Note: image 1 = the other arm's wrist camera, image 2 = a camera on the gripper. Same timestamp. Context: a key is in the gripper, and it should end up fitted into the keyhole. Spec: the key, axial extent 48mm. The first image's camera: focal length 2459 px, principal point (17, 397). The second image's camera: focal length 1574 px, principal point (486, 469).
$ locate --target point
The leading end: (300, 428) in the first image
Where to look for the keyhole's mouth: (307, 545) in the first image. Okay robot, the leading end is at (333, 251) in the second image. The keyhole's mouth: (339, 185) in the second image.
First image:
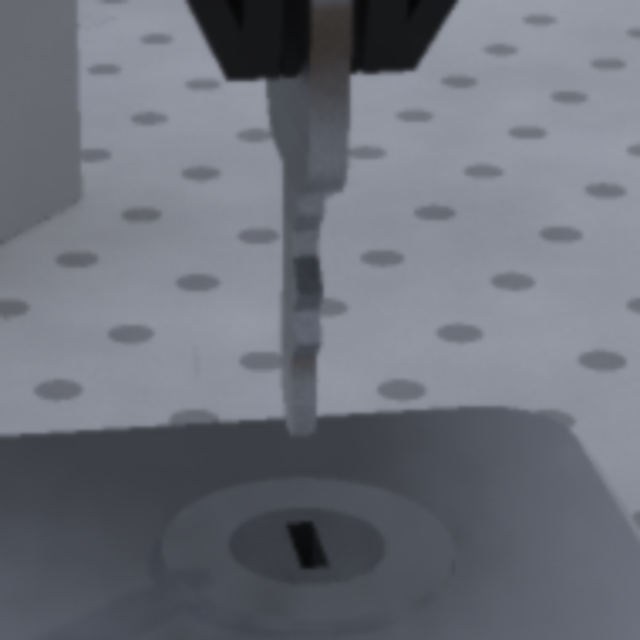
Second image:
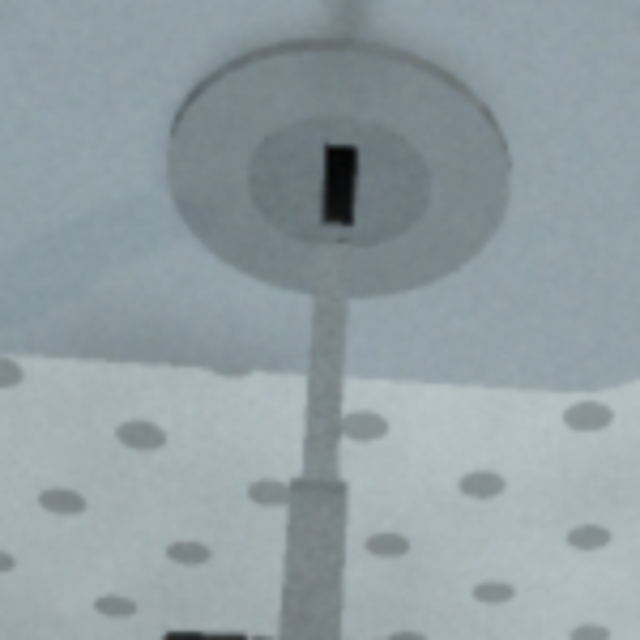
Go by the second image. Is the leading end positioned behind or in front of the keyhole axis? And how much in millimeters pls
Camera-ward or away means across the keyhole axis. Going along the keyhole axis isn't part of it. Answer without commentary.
3.5 mm in front

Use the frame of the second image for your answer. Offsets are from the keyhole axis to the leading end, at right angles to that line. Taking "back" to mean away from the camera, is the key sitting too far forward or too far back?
too far forward
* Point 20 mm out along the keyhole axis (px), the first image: (310, 346)
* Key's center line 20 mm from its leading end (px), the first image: (303, 223)
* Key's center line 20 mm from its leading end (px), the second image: (319, 477)
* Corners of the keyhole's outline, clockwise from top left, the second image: (325, 143), (359, 146), (353, 225), (320, 223)
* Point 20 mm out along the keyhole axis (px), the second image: (327, 387)
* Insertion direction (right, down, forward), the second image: [-0.01, -0.82, 0.57]
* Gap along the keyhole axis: 10.2 mm
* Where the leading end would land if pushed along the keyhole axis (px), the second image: (340, 152)
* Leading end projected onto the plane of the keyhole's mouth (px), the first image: (299, 526)

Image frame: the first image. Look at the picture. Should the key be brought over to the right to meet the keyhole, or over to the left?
right

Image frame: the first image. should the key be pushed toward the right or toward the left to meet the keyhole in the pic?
toward the right
